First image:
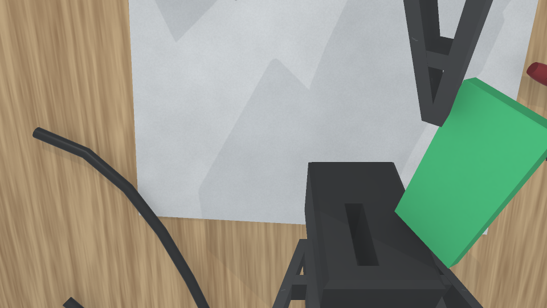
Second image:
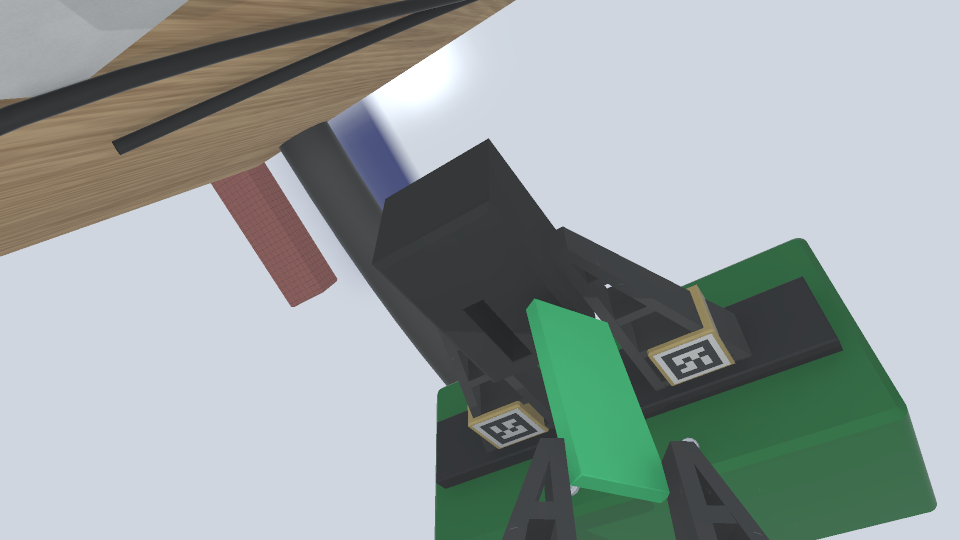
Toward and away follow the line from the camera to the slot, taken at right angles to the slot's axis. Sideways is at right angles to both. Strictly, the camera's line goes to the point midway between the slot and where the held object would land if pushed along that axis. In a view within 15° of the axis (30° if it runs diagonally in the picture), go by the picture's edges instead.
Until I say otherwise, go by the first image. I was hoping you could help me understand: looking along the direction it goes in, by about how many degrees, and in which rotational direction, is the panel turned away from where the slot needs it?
28° counterclockwise

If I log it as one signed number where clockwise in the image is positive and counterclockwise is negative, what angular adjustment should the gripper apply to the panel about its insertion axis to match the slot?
28°

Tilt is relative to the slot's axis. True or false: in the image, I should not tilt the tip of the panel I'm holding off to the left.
True

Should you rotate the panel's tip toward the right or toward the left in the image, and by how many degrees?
Toward the right, 7°

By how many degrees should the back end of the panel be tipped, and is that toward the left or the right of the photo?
7°, toward the left.

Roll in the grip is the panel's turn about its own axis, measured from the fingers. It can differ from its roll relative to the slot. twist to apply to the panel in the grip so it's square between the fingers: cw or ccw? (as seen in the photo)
ccw

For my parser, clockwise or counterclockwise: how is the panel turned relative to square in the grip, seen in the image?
clockwise

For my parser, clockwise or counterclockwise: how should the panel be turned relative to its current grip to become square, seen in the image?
counterclockwise

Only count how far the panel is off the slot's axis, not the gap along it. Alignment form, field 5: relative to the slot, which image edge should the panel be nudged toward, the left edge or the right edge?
Left edge

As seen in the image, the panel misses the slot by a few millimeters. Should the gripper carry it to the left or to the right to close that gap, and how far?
To the left, 14.9 mm
